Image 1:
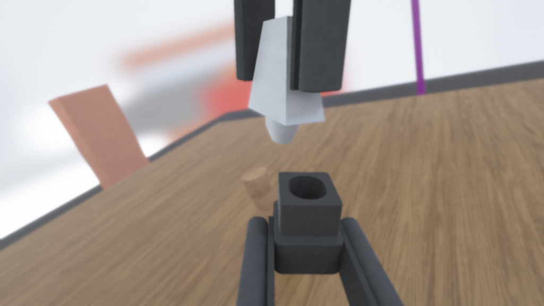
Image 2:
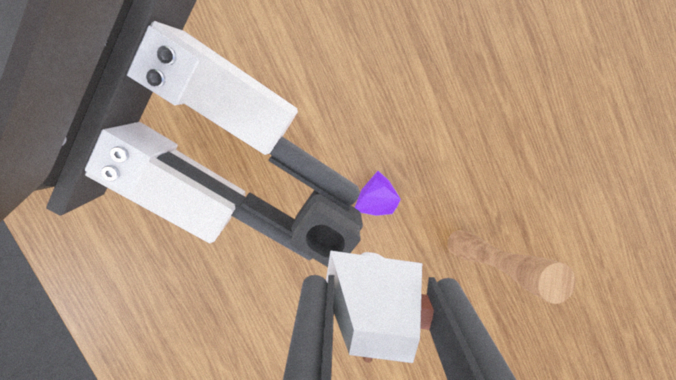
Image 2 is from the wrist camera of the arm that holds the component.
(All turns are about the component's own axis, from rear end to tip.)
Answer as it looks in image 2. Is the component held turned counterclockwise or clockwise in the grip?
Clockwise
